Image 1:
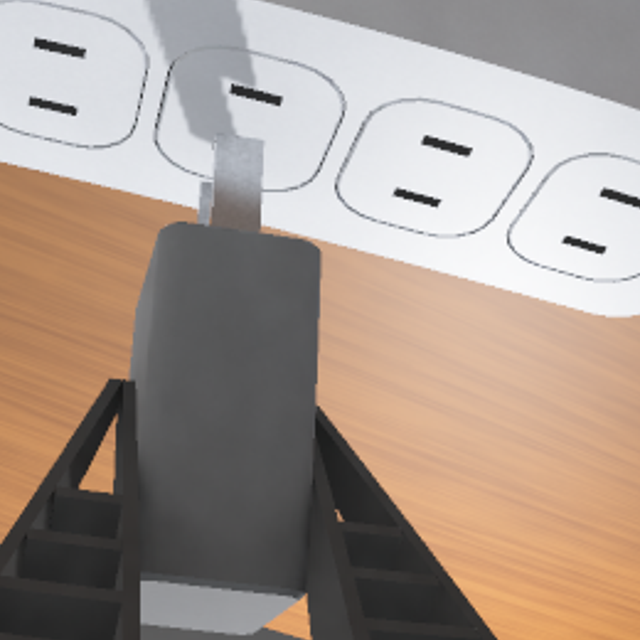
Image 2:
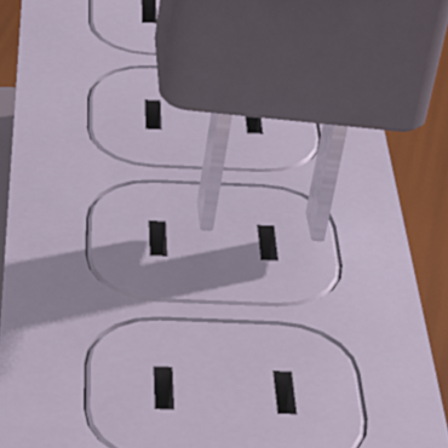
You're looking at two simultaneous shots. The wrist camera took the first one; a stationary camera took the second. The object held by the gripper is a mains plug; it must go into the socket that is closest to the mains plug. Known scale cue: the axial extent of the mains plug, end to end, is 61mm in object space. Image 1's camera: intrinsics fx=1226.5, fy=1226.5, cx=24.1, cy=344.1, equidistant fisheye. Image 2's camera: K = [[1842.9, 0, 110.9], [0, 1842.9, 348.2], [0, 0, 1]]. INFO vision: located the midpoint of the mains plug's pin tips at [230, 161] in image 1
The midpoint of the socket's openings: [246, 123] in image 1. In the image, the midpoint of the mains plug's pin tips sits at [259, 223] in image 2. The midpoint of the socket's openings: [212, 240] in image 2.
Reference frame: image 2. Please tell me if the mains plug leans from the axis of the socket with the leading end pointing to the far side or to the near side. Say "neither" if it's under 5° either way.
Near side

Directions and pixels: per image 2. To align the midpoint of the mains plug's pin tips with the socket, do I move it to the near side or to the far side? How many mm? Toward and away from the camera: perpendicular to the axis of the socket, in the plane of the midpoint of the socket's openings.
Far side, 0.1 mm
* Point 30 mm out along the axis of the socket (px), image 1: [209, 316]
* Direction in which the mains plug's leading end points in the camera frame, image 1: [0.13, -0.92, 0.38]
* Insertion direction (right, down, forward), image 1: [0.24, -0.87, 0.43]
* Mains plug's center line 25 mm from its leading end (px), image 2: [296, 20]
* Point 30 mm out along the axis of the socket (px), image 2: [238, 11]
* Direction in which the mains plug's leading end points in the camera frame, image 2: [-0.12, 0.83, 0.54]
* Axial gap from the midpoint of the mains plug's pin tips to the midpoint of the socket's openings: 3.1 mm
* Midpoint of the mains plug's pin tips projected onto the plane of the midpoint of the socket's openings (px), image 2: [256, 245]
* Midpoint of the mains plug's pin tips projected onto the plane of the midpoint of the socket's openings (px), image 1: [234, 143]
